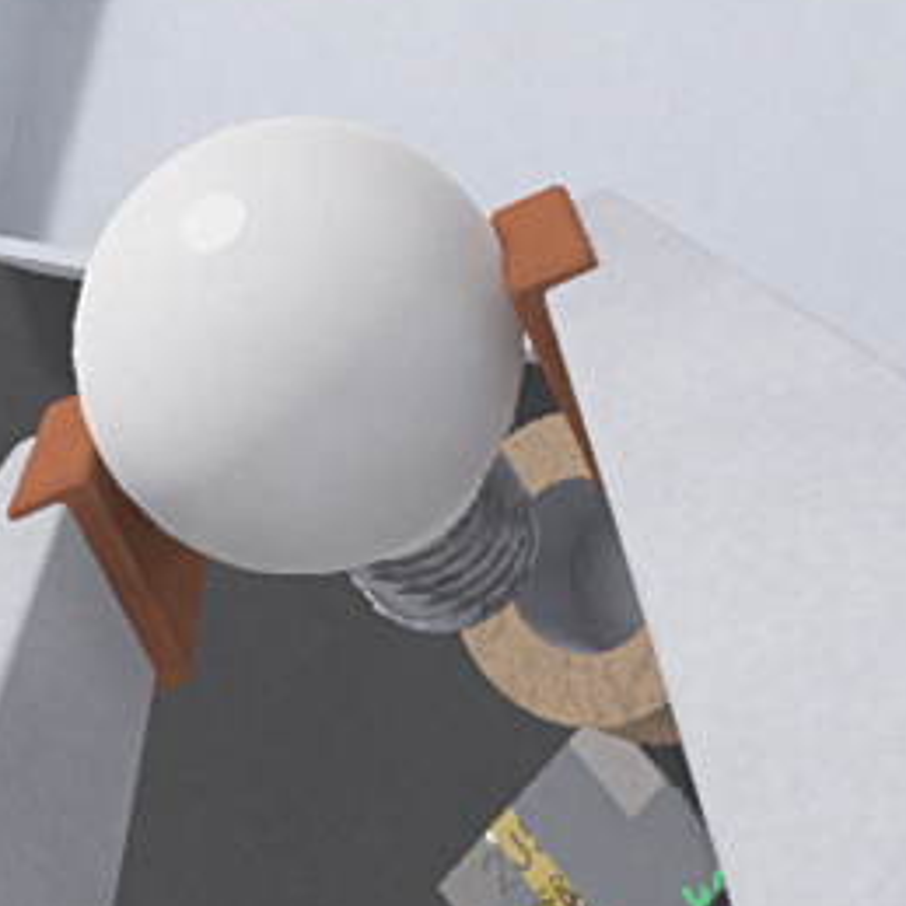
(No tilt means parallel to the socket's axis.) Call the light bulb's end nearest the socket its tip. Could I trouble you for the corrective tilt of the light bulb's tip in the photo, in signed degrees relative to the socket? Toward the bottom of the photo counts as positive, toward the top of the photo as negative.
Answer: -20°
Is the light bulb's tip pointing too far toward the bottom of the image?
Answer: Yes
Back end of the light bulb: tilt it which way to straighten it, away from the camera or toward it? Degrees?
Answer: Away from the camera, 5°
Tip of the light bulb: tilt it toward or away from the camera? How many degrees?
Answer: Toward, 5°
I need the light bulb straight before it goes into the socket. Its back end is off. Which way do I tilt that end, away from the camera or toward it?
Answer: Away from the camera.
